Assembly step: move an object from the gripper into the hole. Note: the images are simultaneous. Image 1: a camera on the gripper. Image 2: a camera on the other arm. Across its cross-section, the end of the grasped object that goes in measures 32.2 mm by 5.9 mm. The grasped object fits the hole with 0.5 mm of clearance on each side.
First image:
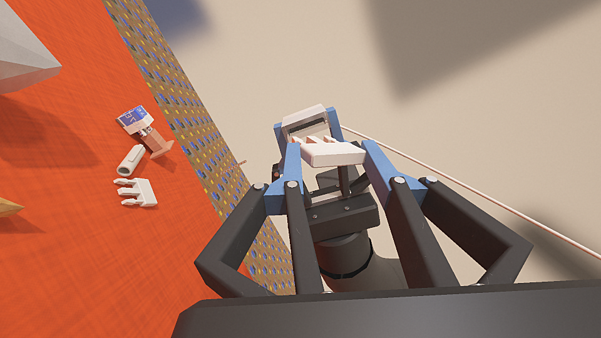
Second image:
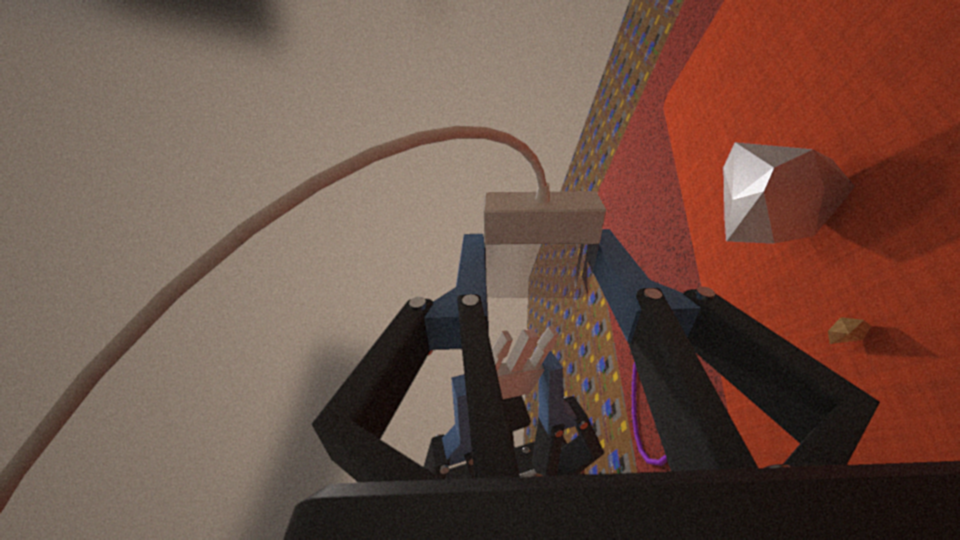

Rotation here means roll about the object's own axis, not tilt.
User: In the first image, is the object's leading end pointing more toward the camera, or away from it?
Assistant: away
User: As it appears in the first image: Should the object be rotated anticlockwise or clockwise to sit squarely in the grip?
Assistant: anticlockwise
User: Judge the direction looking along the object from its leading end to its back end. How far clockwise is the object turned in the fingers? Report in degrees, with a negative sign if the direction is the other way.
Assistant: -5
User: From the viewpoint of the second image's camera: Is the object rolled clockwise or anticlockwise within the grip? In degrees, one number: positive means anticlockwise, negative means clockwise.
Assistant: 5
